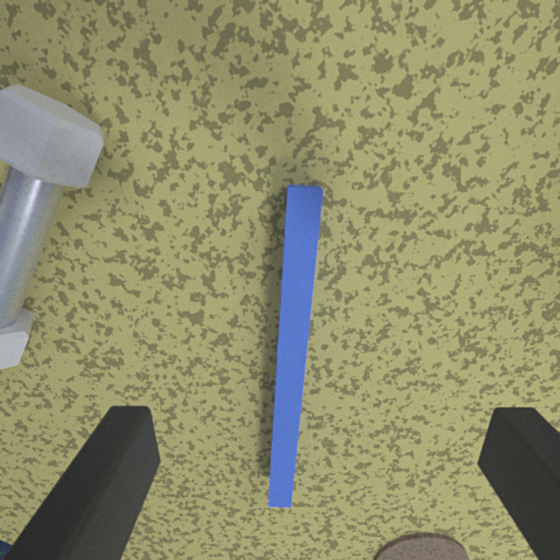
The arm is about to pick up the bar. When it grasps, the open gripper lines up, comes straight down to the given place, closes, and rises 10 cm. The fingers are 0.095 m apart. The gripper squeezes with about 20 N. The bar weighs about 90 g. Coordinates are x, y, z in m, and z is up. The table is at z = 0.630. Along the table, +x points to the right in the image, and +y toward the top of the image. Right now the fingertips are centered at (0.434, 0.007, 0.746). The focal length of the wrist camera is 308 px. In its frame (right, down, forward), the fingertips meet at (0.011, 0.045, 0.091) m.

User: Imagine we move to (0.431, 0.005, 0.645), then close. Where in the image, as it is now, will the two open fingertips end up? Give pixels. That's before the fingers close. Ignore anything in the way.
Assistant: (217, 299) and (375, 299)

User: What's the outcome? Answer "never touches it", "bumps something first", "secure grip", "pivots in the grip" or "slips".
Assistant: secure grip

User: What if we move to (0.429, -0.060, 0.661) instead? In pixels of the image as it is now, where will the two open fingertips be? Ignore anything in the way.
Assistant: (216, 403) and (367, 404)

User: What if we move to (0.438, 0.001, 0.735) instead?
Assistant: (184, 421) and (468, 423)

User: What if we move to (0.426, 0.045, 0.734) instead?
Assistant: (127, 301) and (458, 300)
